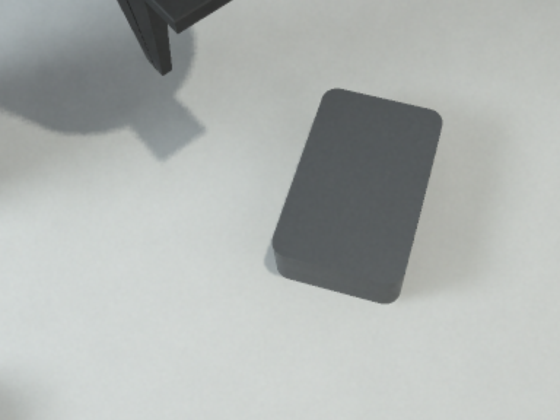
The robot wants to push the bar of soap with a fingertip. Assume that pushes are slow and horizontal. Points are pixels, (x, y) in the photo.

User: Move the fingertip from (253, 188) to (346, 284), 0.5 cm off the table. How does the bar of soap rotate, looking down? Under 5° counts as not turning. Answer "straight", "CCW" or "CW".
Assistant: CCW
